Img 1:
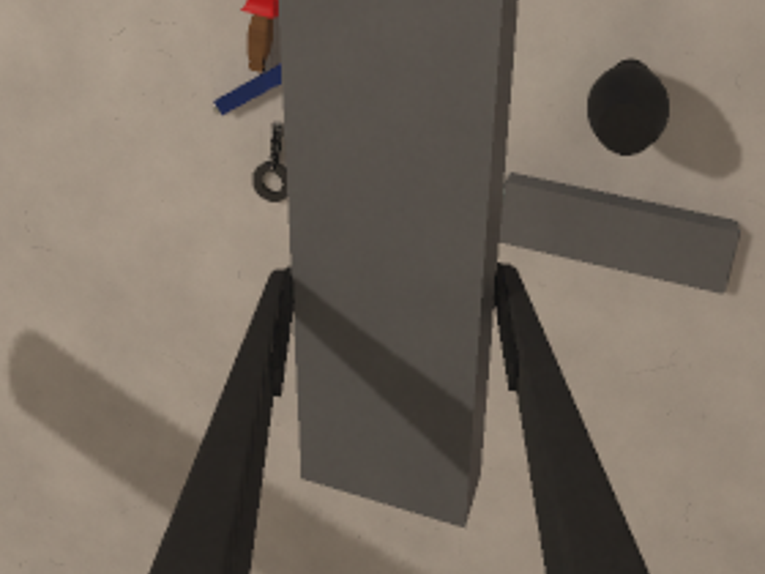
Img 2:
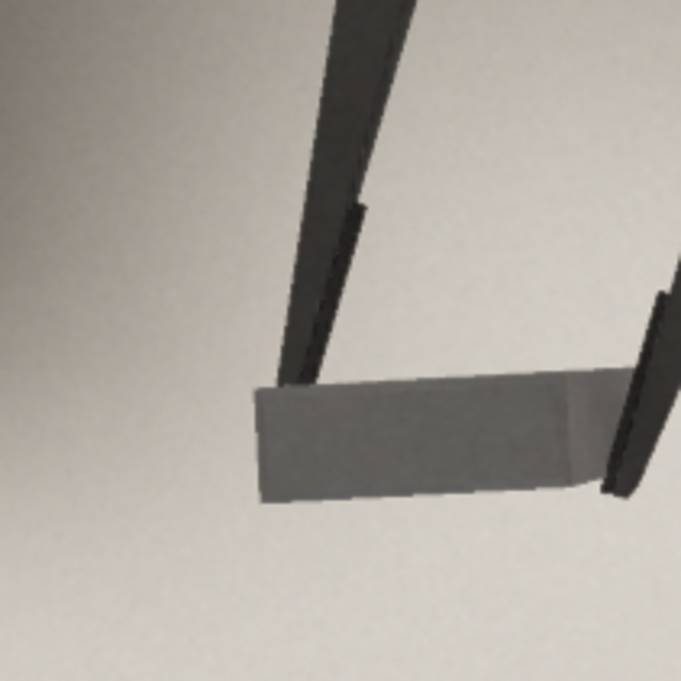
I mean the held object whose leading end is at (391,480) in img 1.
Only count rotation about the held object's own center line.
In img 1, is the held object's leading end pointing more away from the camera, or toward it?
Away
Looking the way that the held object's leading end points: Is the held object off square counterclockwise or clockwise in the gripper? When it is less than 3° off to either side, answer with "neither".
Clockwise
